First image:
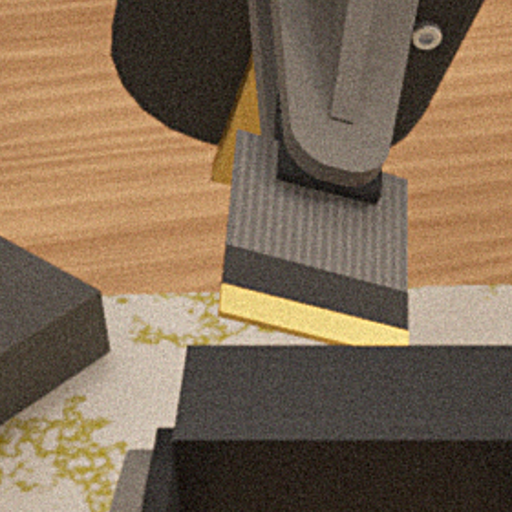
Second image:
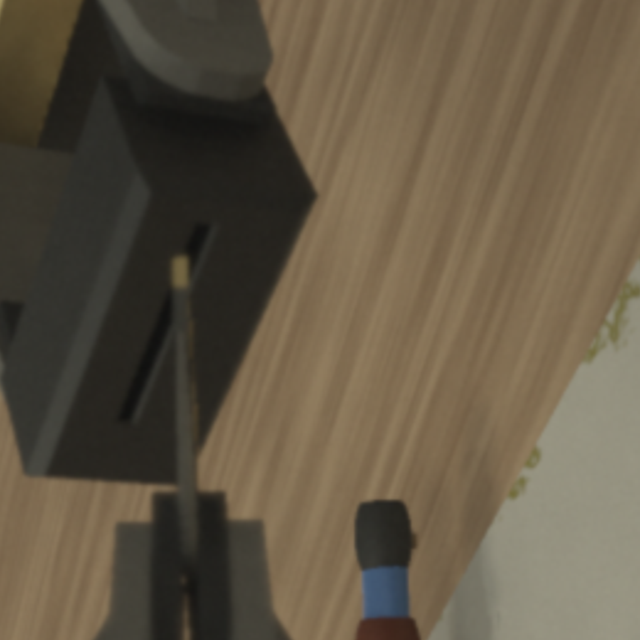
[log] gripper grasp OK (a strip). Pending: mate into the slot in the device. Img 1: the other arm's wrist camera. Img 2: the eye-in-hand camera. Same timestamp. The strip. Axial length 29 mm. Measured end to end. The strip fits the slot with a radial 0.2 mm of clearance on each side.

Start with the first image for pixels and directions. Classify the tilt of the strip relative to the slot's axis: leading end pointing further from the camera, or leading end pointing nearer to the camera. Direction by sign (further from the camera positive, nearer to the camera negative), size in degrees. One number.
14

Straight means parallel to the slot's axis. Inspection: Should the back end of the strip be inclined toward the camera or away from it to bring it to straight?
The back end should be inclined 14° away from the camera.

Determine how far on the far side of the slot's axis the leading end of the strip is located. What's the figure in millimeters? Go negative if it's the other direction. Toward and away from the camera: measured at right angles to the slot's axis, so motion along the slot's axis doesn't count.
-0.6

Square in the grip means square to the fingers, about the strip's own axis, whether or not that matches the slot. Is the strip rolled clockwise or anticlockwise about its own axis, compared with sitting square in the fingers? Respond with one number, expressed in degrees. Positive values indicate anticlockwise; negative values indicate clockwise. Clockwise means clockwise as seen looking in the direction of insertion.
2

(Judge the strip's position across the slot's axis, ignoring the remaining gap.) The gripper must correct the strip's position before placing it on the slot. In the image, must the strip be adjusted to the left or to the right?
To the right

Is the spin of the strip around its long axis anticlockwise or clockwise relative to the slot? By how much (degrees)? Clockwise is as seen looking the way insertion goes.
anticlockwise, 22 degrees
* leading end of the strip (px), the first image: x=315, y=337
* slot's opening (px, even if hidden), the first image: x=335, y=388
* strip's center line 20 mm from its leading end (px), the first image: x=321, y=209
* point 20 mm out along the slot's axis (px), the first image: x=337, y=280
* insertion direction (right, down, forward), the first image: [0.00, 0.68, -0.73]
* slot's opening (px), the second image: x=163, y=329
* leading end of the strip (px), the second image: x=186, y=366
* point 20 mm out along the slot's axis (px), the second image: x=218, y=482
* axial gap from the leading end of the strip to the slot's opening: 8.1 mm
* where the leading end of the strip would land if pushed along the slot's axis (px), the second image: x=165, y=307
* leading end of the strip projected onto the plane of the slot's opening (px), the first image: x=313, y=383

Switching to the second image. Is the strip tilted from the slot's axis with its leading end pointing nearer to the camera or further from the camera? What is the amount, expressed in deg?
further, 7 degrees
